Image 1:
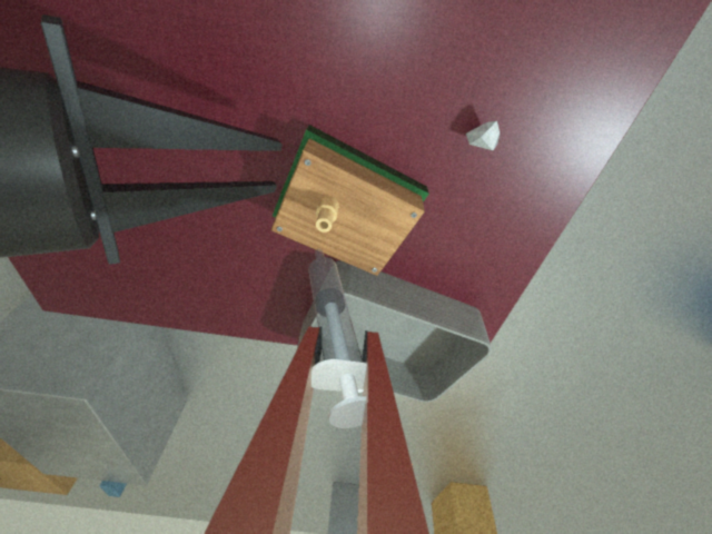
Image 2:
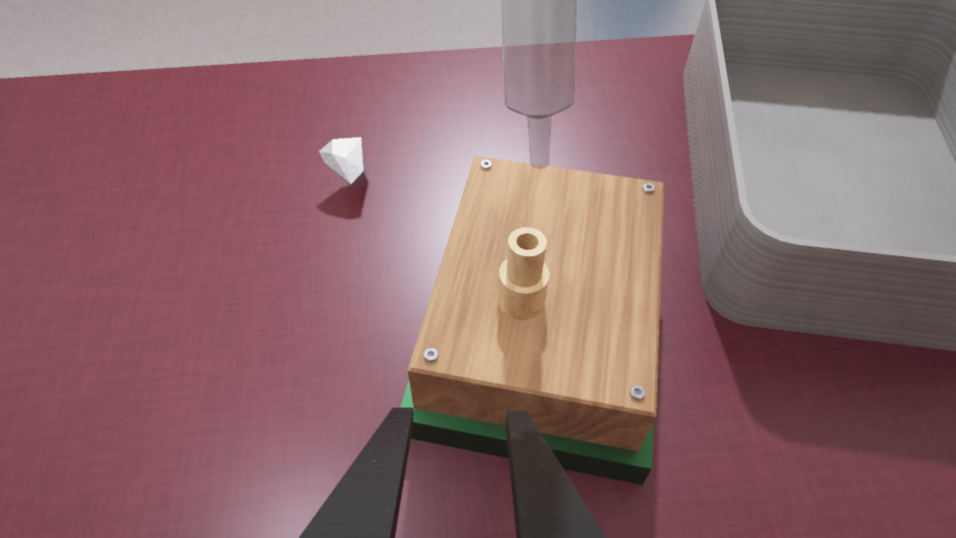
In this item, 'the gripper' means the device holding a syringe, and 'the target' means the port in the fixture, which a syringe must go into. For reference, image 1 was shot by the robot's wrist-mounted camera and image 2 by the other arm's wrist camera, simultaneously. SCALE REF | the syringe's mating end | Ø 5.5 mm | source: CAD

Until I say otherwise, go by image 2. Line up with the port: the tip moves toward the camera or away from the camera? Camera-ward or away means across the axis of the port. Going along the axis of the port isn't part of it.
Toward
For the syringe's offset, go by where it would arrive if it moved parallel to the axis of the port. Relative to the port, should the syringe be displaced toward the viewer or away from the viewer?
Toward the viewer
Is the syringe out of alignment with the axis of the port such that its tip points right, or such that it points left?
Right
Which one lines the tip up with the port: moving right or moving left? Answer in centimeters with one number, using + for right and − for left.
-0.10
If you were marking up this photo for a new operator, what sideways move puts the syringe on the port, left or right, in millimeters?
Left, 1.0 mm
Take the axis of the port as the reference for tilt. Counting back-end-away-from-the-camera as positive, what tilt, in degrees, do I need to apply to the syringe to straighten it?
-14 degrees
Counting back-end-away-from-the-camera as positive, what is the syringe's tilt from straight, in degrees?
14 degrees
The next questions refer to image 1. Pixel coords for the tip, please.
[318, 251]
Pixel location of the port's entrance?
[323, 225]
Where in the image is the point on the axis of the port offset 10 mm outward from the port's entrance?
[321, 233]
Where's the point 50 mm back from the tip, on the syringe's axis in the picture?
[332, 313]
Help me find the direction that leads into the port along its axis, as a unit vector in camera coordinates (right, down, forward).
[0.06, -0.63, 0.77]
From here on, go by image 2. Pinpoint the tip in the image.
[539, 164]
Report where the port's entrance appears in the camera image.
[527, 241]
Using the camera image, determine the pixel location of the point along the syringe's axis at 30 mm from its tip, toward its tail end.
[538, 36]
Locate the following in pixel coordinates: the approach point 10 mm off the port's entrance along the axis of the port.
[530, 216]
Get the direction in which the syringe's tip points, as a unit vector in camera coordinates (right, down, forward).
[0.07, 0.80, 0.59]
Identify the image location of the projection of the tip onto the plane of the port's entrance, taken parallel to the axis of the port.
[531, 238]
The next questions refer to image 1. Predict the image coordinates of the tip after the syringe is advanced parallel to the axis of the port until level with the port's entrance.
[324, 227]
